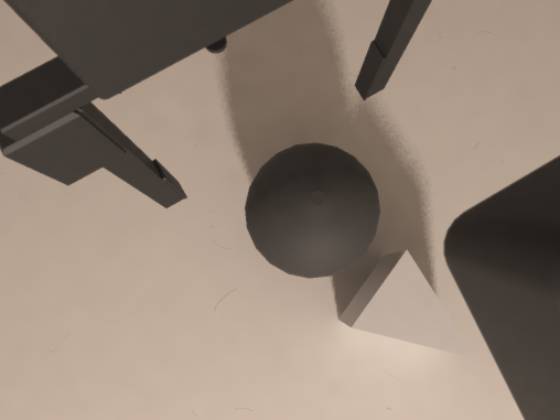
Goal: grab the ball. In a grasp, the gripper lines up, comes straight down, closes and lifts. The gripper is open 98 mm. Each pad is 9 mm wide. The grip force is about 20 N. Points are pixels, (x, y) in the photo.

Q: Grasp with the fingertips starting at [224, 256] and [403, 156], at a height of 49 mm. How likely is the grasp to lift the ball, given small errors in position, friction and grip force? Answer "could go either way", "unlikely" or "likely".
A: could go either way
